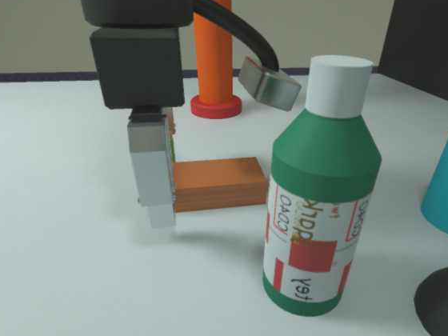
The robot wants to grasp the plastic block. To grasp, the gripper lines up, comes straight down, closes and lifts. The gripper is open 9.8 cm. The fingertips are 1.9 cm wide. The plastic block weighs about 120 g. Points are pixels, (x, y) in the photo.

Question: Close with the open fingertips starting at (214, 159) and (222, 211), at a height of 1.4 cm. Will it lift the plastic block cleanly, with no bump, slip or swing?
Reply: Yes.
